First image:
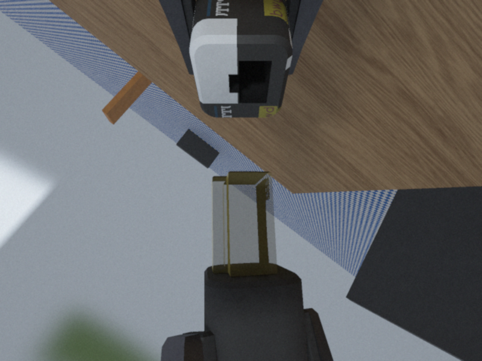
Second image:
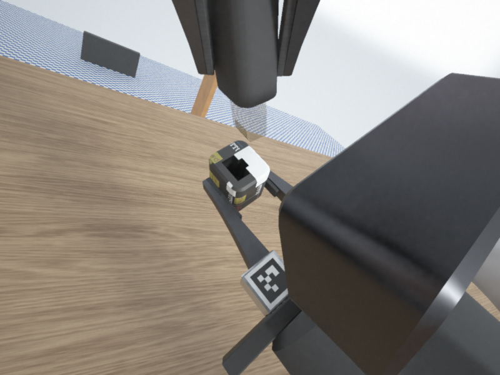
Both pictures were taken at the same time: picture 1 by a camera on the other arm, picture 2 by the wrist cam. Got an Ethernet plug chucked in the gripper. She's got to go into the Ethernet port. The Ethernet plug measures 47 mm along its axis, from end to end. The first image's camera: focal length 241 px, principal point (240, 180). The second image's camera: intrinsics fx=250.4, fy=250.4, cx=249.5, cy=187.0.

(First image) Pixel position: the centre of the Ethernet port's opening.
(253, 84)
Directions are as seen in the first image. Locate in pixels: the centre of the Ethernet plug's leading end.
(244, 178)
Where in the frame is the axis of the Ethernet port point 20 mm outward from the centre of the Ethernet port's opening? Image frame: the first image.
(256, 160)
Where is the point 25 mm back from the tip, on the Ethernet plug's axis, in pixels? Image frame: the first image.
(249, 339)
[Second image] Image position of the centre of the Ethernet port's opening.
(235, 167)
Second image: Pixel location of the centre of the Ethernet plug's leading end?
(249, 130)
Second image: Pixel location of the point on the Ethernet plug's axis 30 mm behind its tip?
(242, 37)
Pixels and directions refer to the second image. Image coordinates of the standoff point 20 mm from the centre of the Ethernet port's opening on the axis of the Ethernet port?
(239, 138)
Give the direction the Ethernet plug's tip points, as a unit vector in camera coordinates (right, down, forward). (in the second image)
[0.06, 0.62, 0.78]
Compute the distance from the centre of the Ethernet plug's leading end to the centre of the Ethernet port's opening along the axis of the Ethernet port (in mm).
24.8 mm
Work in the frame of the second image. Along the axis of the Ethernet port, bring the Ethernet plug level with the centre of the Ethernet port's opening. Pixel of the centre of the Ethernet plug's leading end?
(242, 168)
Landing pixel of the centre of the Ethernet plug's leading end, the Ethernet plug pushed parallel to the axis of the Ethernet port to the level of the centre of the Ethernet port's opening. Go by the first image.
(243, 76)
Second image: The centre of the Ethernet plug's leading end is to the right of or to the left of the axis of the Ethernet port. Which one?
right
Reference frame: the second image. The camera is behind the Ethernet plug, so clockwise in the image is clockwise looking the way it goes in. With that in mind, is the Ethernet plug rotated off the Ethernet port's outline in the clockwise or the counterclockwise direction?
It's rotated off in the clockwise direction.
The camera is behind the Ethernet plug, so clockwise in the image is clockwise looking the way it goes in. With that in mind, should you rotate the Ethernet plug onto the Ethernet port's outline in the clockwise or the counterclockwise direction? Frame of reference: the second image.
Rotate it in the counterclockwise direction.
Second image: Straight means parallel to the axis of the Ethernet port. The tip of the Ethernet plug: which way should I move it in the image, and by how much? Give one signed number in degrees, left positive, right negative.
11.4°
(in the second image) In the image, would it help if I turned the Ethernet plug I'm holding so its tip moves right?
No
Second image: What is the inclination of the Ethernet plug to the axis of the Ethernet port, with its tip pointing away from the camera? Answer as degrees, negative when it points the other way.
-8.9
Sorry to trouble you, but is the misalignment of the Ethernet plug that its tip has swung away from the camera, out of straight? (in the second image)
No
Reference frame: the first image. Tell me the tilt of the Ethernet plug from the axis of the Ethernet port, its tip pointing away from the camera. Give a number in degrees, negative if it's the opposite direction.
-14.4
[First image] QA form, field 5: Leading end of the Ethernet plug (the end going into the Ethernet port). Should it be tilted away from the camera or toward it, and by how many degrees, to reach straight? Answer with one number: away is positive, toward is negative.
14.4°
